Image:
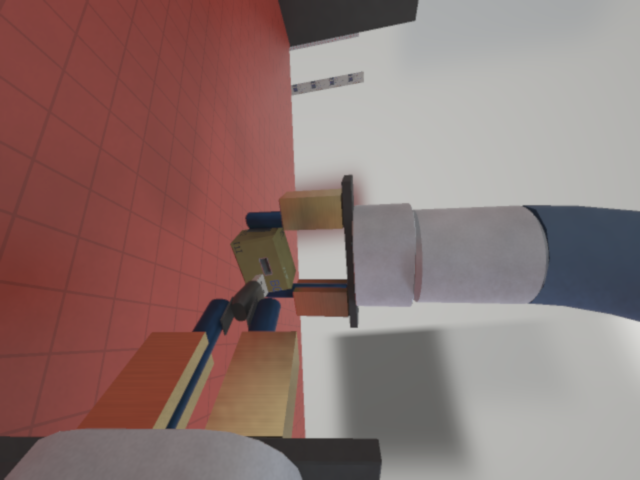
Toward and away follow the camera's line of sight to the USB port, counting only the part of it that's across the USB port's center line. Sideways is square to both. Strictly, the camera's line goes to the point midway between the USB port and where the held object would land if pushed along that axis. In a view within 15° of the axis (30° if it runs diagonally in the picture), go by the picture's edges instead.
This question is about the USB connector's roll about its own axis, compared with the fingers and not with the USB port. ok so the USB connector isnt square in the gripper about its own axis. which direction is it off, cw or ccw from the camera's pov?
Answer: ccw
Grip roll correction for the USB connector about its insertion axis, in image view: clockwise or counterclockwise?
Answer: clockwise
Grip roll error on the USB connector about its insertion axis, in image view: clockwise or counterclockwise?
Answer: counterclockwise
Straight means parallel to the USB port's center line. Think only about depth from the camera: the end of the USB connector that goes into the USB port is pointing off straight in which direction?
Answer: Away from the camera
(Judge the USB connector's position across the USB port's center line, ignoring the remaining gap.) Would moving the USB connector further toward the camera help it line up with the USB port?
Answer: No
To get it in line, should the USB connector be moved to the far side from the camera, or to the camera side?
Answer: To the far side from the camera, 3 mm.
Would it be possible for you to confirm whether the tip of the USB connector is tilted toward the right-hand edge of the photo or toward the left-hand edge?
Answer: It is tilted toward the right-hand edge.
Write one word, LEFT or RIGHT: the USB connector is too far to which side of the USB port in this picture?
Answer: RIGHT
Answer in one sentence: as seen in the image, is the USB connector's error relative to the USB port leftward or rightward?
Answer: Its error is rightward.
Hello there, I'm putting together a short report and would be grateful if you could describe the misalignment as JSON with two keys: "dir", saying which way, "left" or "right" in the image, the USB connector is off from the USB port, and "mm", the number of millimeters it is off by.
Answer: {"dir": "right", "mm": 3}
